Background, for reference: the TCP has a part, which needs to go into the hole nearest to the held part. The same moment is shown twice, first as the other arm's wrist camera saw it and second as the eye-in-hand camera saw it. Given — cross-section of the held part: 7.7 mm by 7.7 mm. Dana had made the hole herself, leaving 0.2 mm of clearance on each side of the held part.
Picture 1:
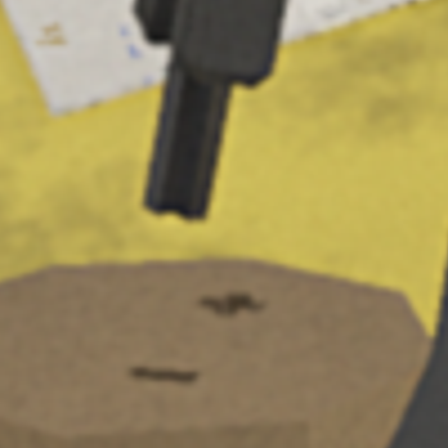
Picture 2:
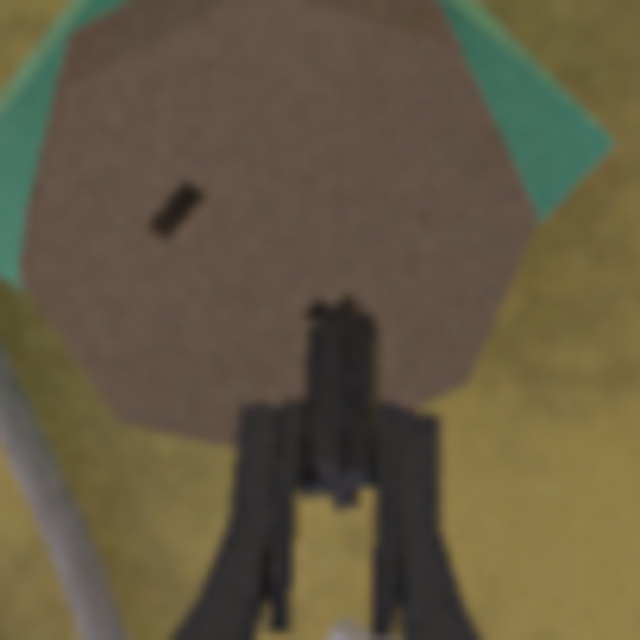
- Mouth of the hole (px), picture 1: [231, 304]
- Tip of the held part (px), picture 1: [175, 211]
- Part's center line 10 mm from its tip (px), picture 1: [191, 126]
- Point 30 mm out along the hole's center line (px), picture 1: [224, 47]
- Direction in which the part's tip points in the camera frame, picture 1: [-0.25, 0.91, 0.33]
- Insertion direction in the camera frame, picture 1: [-0.04, 0.94, 0.33]
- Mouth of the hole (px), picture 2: [335, 324]
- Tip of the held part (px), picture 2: [343, 326]
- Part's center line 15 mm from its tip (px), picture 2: [339, 416]
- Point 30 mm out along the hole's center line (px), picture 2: [363, 464]
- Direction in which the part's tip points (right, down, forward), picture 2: [0.05, -0.72, 0.69]
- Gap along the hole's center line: 12.0 mm
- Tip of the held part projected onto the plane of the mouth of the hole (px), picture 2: [333, 276]
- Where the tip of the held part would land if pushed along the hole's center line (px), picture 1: [178, 313]
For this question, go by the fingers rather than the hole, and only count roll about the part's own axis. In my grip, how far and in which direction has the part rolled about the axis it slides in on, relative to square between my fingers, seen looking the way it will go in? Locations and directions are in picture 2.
19° counterclockwise
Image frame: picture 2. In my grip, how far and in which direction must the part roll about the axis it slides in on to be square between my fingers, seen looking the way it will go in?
19° clockwise
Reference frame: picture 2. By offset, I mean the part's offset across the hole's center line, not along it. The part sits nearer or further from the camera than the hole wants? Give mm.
Nearer, 6.5 mm.
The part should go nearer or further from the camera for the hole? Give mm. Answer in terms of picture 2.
Further, 6.5 mm.
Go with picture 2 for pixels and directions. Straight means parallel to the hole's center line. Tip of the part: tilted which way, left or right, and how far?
9° to the right
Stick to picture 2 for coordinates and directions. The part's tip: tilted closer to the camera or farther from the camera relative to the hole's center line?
Closer
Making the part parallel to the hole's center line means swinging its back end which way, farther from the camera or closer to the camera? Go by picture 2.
Closer
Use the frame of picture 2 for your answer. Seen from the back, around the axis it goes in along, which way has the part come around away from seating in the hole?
Clockwise
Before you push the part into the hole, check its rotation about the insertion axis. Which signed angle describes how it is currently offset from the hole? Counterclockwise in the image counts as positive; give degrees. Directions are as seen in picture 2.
-31°
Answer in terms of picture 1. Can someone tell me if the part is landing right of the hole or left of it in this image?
It's landing left of it.
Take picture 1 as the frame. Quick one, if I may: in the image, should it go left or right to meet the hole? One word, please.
right
